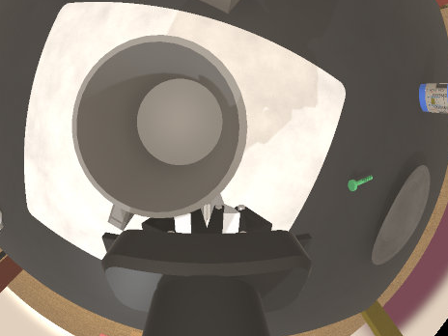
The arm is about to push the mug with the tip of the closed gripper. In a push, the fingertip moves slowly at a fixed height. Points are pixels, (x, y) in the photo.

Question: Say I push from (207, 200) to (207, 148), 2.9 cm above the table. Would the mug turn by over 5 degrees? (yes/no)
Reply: yes
